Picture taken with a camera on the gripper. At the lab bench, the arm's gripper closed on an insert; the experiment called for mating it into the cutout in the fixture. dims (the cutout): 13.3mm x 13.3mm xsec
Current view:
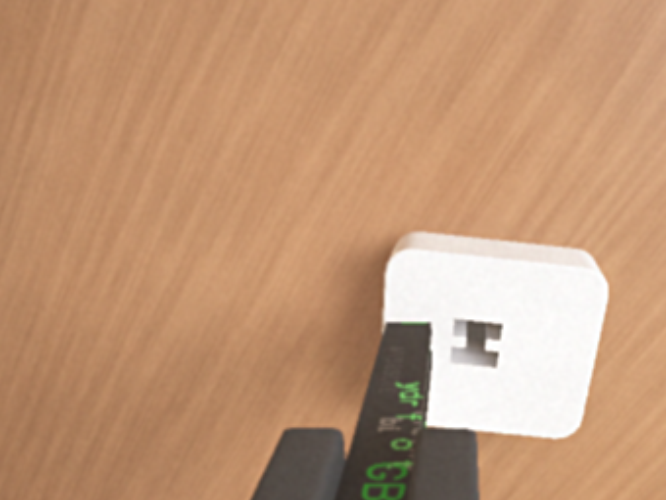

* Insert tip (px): (410, 342)
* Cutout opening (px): (475, 343)
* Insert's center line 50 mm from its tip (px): (392, 440)
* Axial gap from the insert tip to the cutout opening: 3.7 mm
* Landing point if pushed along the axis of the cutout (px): (411, 337)

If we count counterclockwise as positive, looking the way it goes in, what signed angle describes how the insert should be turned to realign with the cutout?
-6°

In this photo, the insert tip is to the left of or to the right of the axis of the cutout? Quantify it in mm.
Left, 17.3 mm

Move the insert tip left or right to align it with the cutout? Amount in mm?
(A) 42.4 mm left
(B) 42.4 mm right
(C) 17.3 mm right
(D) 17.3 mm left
C

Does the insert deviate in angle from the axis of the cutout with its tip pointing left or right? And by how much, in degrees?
Left, 1°
